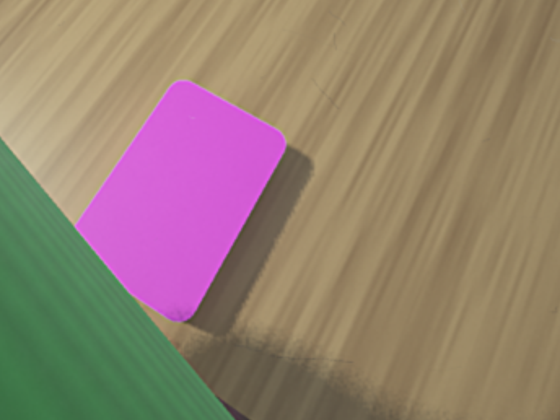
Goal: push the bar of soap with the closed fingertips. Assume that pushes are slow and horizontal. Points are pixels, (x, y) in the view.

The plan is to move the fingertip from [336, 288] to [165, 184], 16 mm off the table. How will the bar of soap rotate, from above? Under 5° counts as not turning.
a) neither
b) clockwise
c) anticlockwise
a
